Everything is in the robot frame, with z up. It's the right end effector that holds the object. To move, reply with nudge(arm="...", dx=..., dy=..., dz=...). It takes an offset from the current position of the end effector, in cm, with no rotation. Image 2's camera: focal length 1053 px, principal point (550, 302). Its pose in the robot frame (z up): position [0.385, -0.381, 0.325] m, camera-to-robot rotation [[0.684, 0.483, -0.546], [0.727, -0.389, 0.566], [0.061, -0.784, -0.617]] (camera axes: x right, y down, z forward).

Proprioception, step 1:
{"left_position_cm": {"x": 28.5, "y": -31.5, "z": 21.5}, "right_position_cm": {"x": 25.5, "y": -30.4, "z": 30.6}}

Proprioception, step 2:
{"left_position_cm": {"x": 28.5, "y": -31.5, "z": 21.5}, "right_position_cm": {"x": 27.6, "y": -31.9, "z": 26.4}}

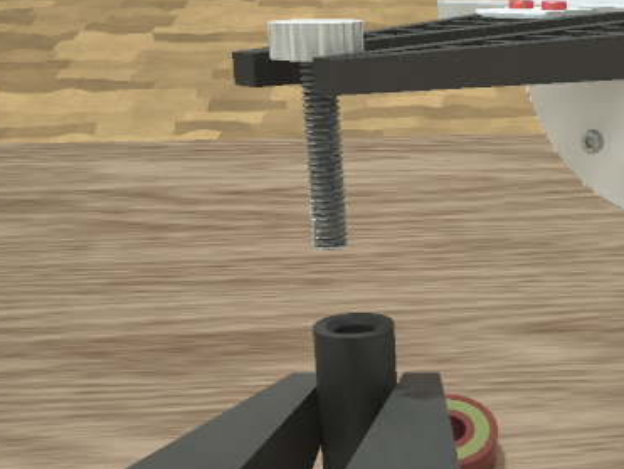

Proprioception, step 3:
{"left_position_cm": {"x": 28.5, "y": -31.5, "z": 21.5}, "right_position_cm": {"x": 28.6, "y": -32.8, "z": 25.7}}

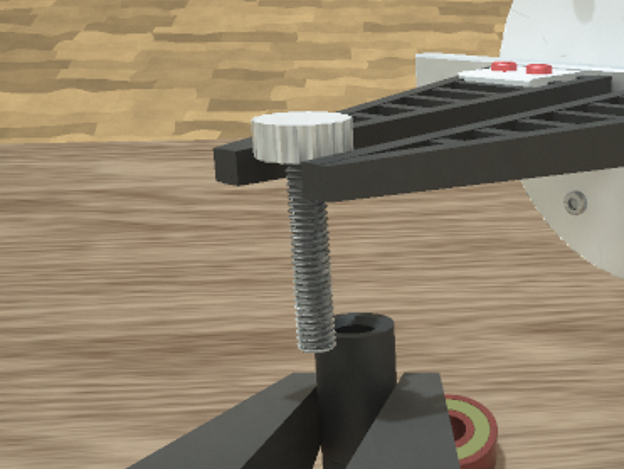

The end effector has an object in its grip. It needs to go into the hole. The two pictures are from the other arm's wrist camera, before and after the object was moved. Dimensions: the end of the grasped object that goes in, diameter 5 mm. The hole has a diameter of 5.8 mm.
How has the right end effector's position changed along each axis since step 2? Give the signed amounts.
{"x": 1.0, "y": -0.9, "z": -0.7}
